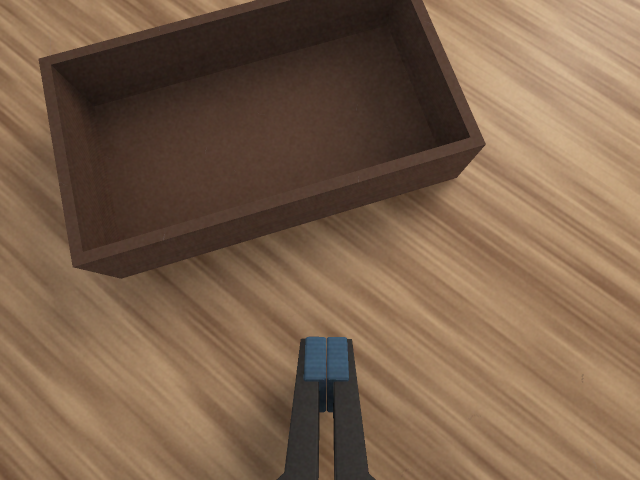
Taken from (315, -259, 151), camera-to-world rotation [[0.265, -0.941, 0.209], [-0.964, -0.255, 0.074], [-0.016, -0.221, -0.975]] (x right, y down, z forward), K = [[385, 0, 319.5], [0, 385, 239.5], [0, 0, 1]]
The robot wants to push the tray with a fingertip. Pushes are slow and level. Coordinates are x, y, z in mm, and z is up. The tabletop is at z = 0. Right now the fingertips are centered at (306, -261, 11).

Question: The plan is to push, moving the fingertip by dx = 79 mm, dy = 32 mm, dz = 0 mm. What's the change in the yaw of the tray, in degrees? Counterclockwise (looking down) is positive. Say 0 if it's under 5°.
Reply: 11

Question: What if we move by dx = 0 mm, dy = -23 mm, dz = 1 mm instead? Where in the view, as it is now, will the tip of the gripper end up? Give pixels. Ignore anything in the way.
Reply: (392, 373)
